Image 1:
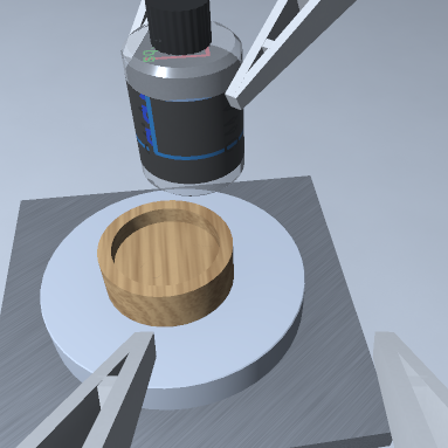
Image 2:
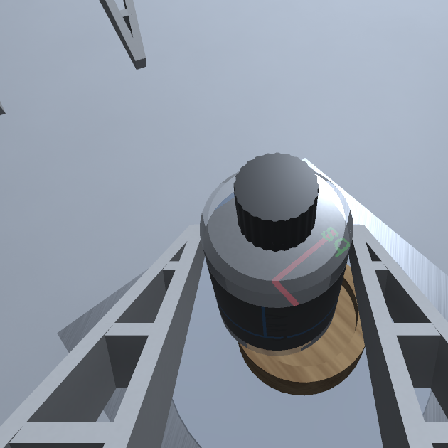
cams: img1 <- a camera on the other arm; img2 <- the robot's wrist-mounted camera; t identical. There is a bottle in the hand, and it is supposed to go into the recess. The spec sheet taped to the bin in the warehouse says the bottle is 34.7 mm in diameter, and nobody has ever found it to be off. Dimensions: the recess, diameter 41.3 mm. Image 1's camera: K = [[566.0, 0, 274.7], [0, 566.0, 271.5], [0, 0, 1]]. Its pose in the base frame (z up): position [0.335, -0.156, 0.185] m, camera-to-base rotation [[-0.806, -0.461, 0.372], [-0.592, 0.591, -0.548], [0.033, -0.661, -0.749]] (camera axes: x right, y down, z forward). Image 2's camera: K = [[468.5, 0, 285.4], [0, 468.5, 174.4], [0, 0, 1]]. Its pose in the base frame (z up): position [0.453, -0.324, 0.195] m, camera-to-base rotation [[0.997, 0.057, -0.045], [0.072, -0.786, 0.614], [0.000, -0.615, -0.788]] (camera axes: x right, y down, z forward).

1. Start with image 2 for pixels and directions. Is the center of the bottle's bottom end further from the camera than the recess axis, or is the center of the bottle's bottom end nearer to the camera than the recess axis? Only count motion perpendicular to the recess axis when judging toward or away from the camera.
Nearer
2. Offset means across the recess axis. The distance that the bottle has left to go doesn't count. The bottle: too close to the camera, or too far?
Too close
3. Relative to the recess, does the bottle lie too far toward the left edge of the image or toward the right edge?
It lies too far toward the left edge.
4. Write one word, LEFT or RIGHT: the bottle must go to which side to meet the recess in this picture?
RIGHT
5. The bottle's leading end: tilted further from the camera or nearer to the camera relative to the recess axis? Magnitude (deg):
0.1° further
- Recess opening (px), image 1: (165, 244)
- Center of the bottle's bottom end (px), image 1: (194, 167)
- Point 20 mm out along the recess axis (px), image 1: (159, 205)
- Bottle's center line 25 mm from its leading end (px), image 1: (187, 102)
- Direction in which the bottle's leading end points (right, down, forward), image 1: [-0.03, 0.67, 0.74]
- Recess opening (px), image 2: (302, 308)
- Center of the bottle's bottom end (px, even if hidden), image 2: (277, 298)
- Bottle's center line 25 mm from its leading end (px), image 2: (277, 259)
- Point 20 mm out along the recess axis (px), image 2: (303, 285)
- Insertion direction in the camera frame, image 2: [0.00, 0.62, 0.79]
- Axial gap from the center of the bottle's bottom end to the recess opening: 34 mm
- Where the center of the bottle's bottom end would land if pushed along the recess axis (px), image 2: (278, 337)
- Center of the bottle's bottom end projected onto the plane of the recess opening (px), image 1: (200, 237)
